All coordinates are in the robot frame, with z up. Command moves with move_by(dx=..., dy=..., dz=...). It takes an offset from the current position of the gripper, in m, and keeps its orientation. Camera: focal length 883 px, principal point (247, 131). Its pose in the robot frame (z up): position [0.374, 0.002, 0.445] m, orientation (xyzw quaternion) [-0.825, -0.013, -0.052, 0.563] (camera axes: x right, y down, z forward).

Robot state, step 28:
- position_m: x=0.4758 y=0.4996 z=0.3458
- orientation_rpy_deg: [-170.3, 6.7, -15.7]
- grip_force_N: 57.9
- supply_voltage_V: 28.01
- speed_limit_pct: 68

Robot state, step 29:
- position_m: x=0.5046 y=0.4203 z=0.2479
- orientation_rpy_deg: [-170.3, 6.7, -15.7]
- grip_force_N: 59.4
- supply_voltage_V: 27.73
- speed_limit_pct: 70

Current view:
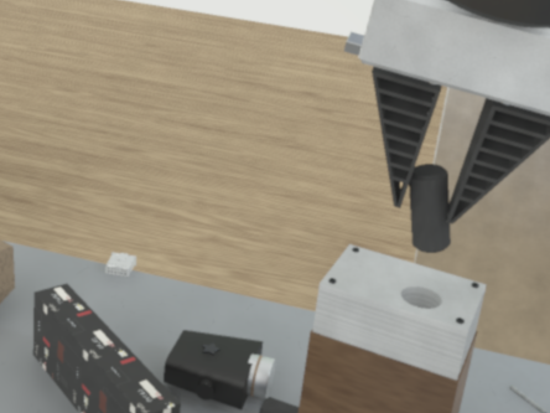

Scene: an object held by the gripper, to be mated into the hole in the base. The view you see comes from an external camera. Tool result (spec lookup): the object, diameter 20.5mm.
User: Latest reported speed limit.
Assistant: 70%
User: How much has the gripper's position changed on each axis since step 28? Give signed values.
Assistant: x=0.0288 y=-0.0793 z=-0.0979
